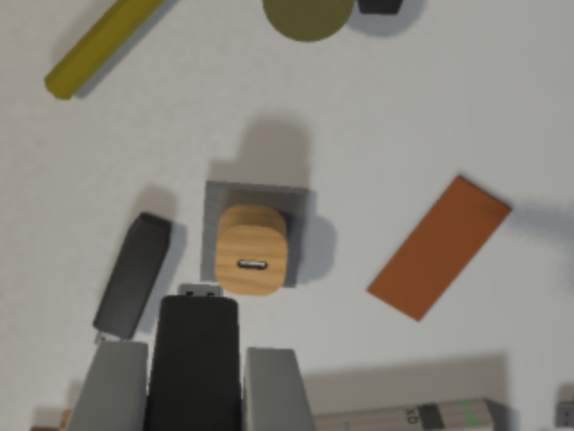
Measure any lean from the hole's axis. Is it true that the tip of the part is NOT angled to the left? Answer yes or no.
no
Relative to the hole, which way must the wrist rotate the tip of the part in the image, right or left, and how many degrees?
Right, 2.6 degrees
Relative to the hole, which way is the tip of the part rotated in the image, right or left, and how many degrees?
Left, 2.6 degrees
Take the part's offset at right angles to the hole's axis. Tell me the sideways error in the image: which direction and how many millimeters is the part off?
Left, 11 mm
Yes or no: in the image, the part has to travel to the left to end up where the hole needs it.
No
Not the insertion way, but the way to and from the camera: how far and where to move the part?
32 mm farther from the camera
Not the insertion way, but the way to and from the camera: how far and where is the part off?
32 mm too close to the camera
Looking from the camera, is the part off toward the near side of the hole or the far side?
Near side
